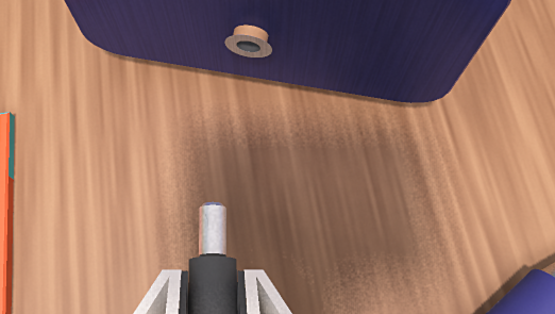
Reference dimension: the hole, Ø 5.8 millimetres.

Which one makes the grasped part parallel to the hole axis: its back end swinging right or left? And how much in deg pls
12° left
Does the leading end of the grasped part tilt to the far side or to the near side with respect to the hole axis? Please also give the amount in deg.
2° to the far side
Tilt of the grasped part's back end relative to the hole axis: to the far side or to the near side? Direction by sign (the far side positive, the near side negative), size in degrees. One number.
-2
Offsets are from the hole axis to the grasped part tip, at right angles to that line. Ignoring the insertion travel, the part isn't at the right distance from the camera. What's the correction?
Move it farther from the camera.
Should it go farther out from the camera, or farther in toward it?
Farther out from the camera, 6 mm.
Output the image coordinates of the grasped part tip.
(212, 204)
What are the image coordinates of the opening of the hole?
(248, 46)
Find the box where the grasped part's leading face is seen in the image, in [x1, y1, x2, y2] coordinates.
[203, 201, 222, 206]
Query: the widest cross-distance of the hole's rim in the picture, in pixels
24
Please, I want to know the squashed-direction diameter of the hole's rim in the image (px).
11
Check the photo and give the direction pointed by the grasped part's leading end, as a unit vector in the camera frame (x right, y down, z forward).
[0.00, -0.90, 0.44]
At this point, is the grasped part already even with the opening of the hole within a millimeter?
No
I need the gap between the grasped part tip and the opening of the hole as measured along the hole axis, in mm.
40
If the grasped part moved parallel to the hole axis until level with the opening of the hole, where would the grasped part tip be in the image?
(248, 34)
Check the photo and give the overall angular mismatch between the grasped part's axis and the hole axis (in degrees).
12
